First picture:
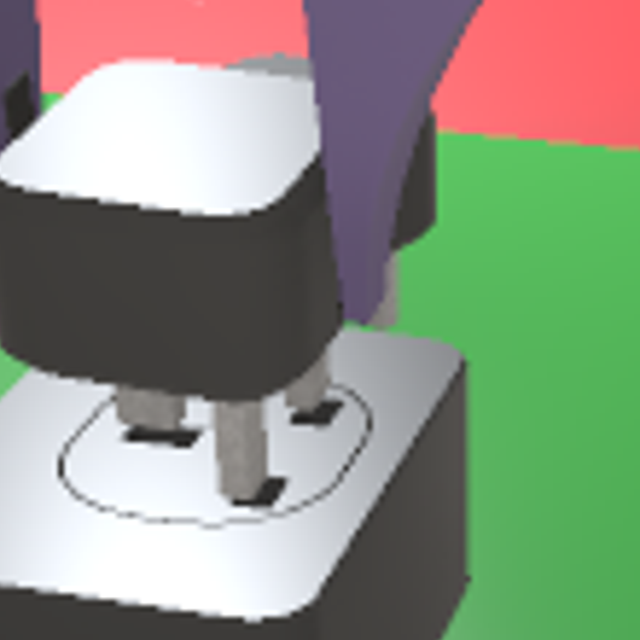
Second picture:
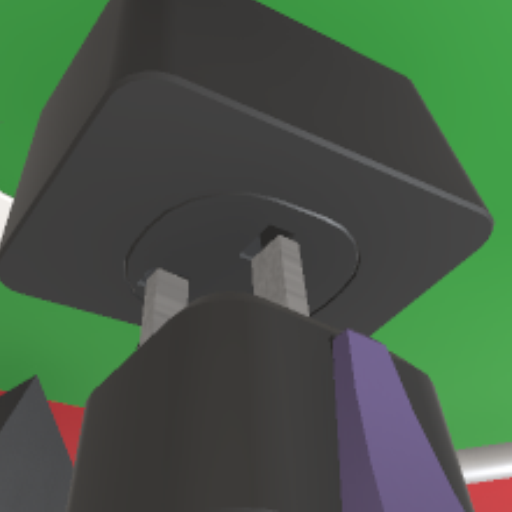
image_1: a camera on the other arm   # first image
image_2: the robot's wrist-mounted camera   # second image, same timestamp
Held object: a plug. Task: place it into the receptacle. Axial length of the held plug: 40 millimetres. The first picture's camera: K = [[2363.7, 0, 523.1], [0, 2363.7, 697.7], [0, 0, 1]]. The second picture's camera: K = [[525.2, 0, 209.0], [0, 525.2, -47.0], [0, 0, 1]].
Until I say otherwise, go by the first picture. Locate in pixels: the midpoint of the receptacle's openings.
(217, 441)

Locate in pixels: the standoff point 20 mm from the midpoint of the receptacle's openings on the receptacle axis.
(206, 295)

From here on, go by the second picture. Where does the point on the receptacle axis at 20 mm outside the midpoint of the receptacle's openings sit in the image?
(258, 404)

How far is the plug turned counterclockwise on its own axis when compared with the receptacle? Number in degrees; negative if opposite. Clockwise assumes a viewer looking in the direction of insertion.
-2

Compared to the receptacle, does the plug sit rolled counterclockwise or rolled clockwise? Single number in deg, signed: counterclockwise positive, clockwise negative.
-2

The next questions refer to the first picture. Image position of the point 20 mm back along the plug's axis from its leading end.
(194, 289)

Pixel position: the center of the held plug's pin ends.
(207, 430)

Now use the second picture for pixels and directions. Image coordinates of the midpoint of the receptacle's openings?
(243, 269)

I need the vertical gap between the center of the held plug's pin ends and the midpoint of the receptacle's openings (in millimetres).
1.3

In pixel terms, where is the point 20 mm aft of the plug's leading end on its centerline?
(257, 409)

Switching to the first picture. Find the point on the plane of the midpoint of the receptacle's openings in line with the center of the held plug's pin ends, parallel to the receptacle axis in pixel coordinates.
(207, 439)

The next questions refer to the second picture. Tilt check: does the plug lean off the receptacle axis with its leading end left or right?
Right

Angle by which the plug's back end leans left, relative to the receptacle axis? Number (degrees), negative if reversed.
4

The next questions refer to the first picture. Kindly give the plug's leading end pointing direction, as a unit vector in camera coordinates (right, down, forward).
[0.00, 0.79, 0.62]

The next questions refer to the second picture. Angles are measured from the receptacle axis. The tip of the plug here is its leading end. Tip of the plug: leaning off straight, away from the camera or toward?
Away

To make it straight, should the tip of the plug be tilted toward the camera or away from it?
The tip should be tilted 2° toward the camera.

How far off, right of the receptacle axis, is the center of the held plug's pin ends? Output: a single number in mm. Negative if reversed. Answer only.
1.0

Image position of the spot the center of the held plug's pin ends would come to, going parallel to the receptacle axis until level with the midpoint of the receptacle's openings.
(248, 264)

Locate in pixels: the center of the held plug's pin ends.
(249, 271)

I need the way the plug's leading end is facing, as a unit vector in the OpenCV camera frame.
[0.01, -0.44, 0.90]

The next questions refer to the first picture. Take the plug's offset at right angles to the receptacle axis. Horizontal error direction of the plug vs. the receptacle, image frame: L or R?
L

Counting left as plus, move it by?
-1.2 mm

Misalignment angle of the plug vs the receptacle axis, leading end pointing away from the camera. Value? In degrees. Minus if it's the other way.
4

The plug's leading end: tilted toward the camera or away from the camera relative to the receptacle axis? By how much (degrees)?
4 degrees away
